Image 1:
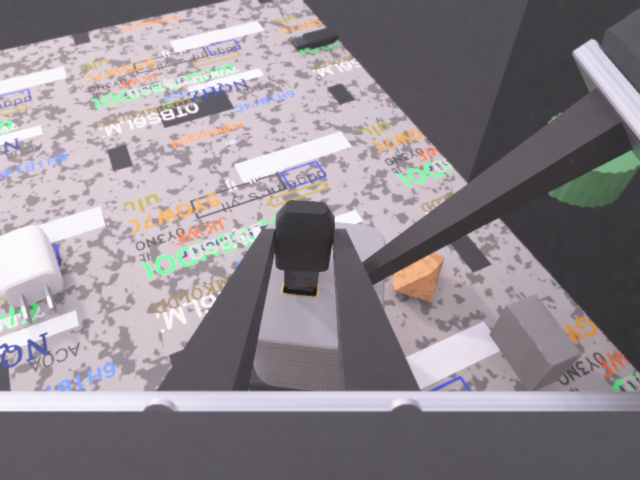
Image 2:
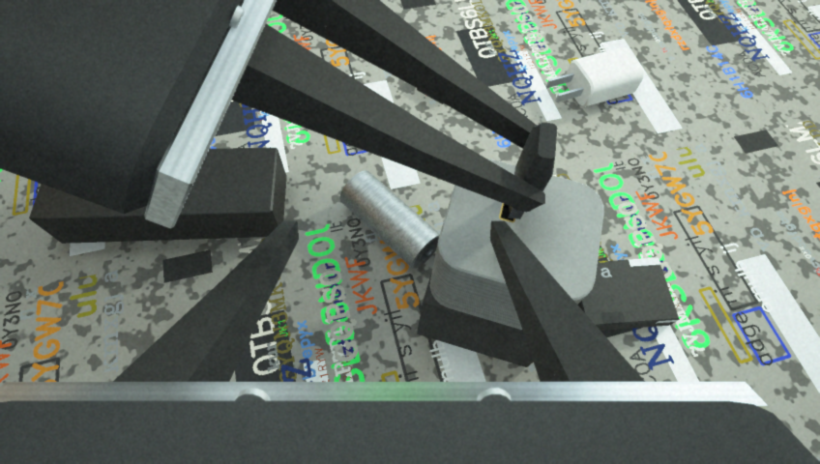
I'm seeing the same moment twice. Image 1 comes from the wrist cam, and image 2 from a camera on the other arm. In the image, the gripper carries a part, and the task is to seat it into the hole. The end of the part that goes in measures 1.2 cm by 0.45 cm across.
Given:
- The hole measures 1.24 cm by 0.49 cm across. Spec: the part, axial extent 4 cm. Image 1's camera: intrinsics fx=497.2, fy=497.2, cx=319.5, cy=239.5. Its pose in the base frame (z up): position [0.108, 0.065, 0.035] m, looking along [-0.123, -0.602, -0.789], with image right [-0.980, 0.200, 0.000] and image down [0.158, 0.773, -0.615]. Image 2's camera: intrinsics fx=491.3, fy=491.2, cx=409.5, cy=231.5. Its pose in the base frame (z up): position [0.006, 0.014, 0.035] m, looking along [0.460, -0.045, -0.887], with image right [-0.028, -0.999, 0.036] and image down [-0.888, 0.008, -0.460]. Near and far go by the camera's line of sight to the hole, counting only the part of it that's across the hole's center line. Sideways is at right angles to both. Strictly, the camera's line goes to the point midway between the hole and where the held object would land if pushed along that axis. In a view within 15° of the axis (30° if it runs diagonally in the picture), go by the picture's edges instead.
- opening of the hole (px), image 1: (300, 289)
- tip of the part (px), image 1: (300, 282)
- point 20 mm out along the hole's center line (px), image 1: (298, 256)
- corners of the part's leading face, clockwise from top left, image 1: (284, 276), (317, 277), (317, 288), (283, 286)
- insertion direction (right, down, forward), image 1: [0.00, 0.61, 0.79]
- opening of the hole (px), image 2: (510, 205)
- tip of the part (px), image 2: (515, 203)
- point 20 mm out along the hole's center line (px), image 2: (523, 174)
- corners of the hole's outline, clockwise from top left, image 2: (506, 190), (519, 193), (513, 221), (500, 218)
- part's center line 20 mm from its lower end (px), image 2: (529, 176)
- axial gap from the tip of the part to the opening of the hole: 2 mm
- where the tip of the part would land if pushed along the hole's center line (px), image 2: (514, 206)
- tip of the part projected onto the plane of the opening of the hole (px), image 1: (300, 285)
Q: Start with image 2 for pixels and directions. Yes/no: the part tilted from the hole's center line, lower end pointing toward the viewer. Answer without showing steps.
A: no
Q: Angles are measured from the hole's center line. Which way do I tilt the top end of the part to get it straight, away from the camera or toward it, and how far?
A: Away from the camera, 4 degrees
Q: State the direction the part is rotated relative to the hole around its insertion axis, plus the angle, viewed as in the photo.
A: counterclockwise, 7°
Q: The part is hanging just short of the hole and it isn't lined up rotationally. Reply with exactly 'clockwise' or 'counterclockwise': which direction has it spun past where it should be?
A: counterclockwise
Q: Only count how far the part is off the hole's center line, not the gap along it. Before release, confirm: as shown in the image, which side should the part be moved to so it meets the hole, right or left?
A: Left
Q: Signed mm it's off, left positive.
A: -2 mm
